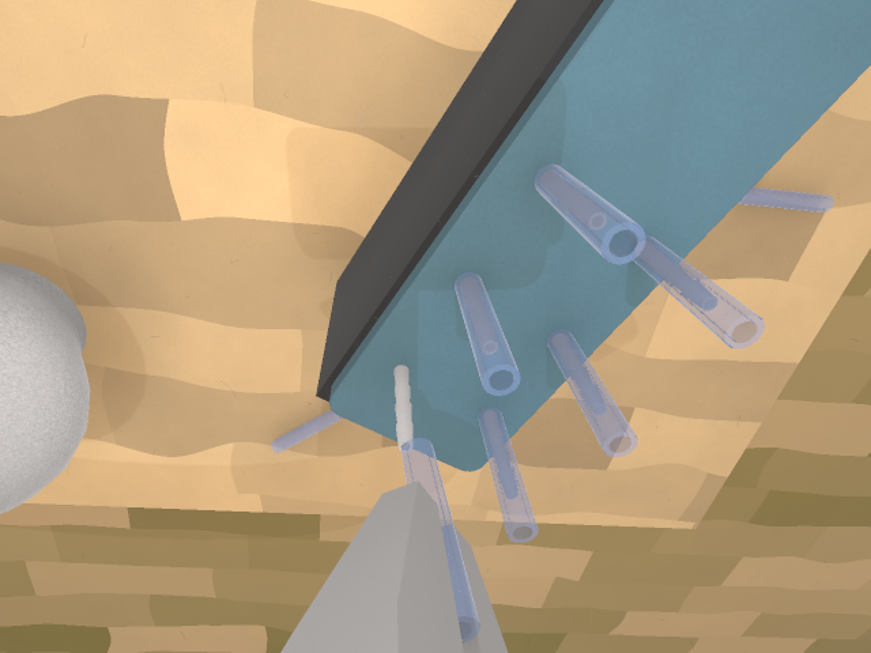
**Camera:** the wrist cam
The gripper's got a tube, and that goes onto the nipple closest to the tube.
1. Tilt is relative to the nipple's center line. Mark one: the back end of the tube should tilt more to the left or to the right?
left

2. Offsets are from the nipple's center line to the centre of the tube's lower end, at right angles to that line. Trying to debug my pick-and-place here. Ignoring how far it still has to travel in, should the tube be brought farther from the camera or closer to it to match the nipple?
Farther

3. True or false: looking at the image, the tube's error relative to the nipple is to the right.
True
